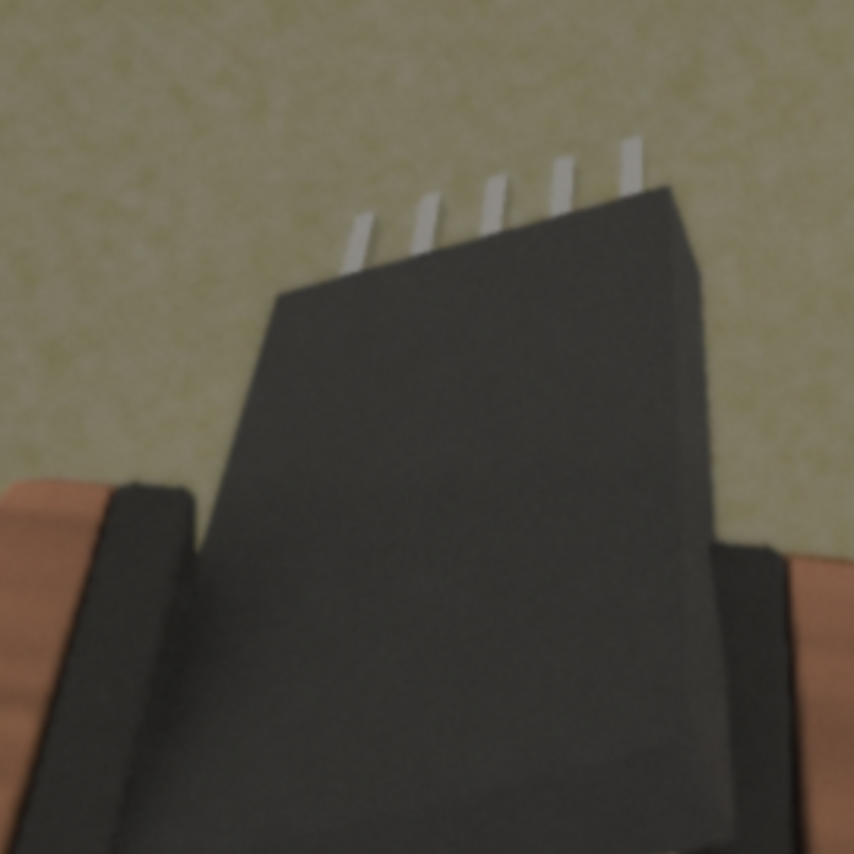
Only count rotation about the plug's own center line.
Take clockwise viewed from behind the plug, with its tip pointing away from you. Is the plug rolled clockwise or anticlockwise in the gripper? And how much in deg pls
Anticlockwise, 24°
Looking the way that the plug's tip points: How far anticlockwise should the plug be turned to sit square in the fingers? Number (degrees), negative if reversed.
-24
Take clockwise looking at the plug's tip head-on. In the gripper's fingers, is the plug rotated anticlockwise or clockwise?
Clockwise
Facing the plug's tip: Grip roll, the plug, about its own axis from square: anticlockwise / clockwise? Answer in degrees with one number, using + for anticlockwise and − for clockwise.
-24
